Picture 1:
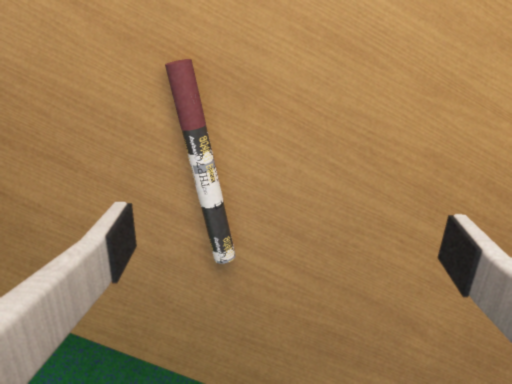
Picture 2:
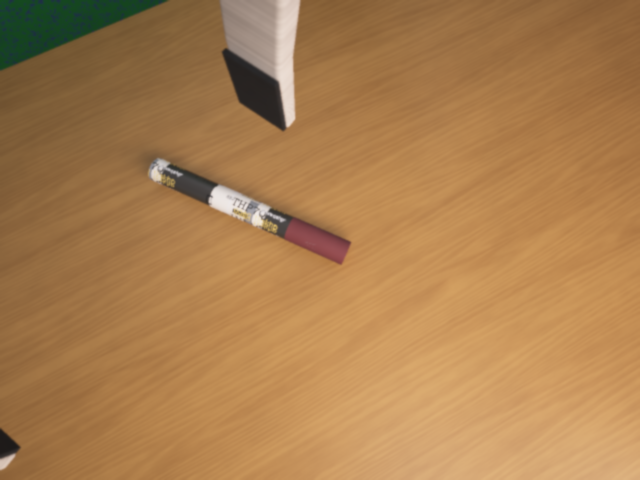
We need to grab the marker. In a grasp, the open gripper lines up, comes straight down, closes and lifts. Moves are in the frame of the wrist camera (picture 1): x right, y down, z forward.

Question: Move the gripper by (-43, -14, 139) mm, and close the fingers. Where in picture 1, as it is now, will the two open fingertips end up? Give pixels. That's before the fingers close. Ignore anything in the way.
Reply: (130, 188) and (287, 194)

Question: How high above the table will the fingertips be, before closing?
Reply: 5 mm

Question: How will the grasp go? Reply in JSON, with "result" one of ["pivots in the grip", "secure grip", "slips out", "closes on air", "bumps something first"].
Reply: {"result": "secure grip"}

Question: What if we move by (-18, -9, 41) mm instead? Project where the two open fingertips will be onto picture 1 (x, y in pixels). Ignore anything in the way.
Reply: (121, 197) and (360, 206)

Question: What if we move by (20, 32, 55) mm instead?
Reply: (208, 282) and (431, 291)

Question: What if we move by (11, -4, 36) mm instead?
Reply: (184, 208) and (430, 217)

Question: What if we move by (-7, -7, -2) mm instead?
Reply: (112, 205) and (422, 217)
